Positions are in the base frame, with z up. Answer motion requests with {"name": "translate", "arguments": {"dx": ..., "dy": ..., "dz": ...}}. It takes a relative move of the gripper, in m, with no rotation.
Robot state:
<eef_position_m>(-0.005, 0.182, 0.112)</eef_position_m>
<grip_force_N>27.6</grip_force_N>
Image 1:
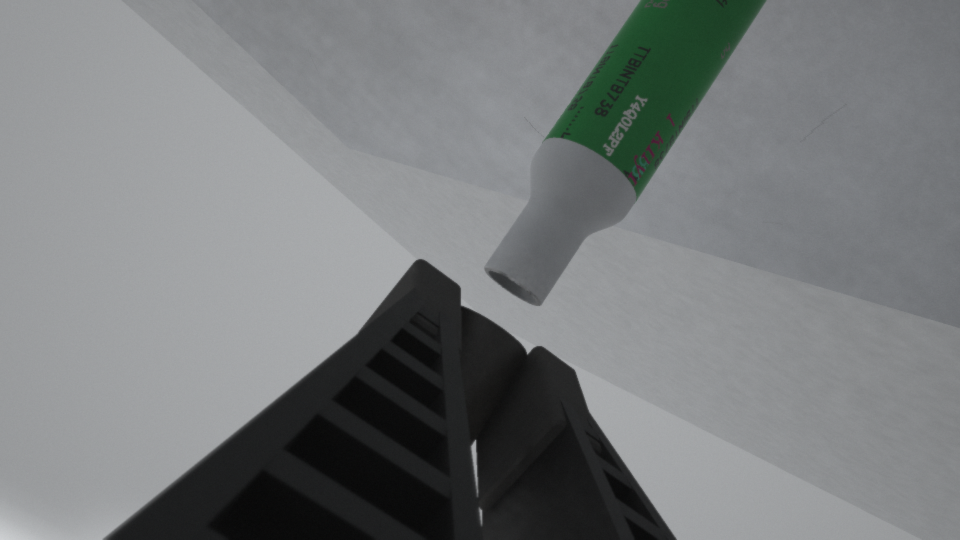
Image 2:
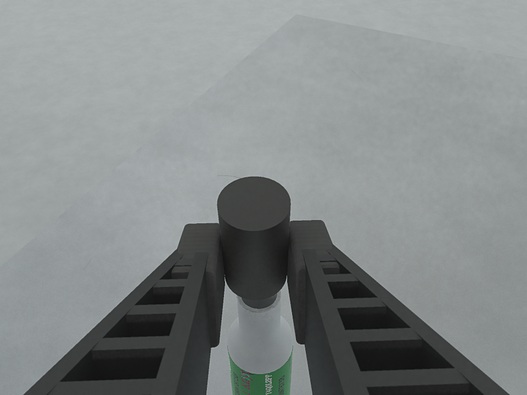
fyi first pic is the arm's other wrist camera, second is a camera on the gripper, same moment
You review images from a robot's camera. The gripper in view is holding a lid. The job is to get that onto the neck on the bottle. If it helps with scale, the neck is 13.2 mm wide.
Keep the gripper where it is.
{"name": "translate", "arguments": {"dx": 0.000, "dy": 0.000, "dz": 0.000}}
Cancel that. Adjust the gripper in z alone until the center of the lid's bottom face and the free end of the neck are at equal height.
{"name": "translate", "arguments": {"dx": 0.000, "dy": 0.000, "dz": -0.009}}
